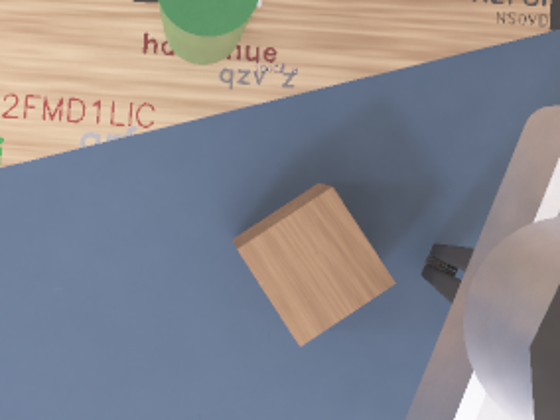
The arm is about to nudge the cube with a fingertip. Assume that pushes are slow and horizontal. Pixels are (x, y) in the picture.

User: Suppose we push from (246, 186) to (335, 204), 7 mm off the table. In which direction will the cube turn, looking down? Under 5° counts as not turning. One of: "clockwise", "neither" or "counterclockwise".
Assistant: clockwise
